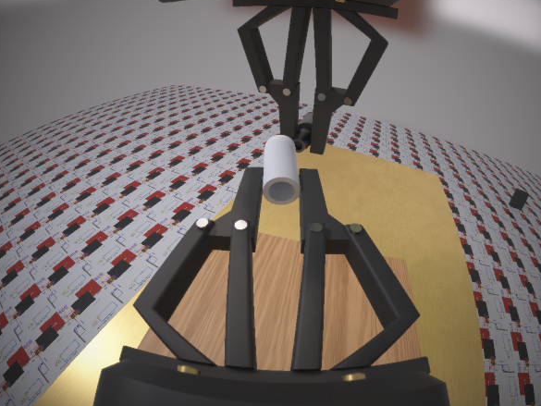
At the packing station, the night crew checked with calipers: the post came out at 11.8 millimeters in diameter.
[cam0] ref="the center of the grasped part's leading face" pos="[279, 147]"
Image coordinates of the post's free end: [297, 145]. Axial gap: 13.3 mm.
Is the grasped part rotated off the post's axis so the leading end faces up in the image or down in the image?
Up
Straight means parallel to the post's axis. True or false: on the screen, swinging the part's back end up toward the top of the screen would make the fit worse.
False
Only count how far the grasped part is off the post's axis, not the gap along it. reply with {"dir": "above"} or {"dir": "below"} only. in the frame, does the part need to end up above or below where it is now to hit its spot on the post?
{"dir": "below"}
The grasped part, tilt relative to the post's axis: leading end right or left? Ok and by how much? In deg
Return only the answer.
Left, 19°
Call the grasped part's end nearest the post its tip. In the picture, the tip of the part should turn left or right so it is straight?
right
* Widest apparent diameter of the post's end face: 15 px
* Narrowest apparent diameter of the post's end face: 13 px
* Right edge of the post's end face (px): [305, 146]
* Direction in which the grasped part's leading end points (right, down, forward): [-0.05, -0.65, 0.76]
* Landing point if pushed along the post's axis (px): [286, 139]
